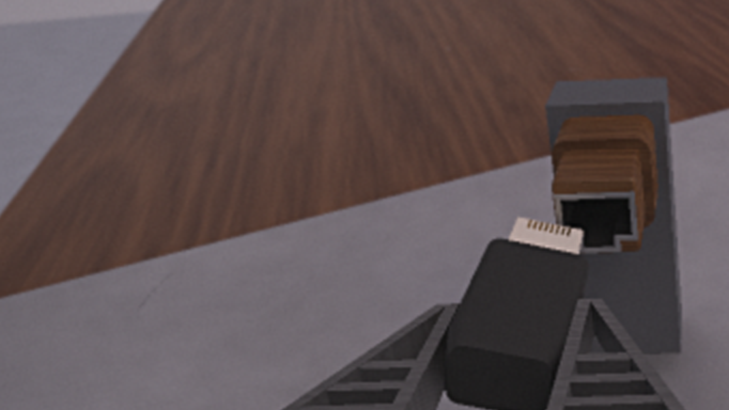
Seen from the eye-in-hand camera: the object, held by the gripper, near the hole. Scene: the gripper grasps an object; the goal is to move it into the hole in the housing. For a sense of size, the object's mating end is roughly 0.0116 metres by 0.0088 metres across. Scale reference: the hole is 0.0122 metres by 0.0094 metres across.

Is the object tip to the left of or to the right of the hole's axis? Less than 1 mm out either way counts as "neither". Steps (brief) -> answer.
Tip at [548, 239], hole at [596, 217]
Gap along the axis ≈ 1.2 mm
Pushed straight in, it lands at [549, 237]
Its miss has a component of 40.3 px left
Scale that way ≈ 5.65 px/mm
Offset = 40.3 / 5.65 = 7.1 mm
Answer: Left
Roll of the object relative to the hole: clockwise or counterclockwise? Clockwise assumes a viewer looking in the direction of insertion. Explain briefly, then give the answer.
Across its tip, its midline runs from [516, 233] to [580, 246]
Matched to the hole, that would run from [516, 241] to [580, 238]
So it's rolled about 15° clockwise
Answer: Clockwise
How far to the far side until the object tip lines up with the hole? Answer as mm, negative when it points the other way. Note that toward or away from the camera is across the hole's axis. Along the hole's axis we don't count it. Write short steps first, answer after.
Tip at [548, 239], hole at [596, 217]
Gap along the axis ≈ 1.2 mm
Pushed straight in, it lands at [549, 237]
Its miss has a component of 32.3 px to the far side
Scale that way ≈ 5.1 px/mm
Offset = 32.3 / 5.1 = 6.3 mm
Answer: -6.3
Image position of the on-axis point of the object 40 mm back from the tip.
[509, 349]
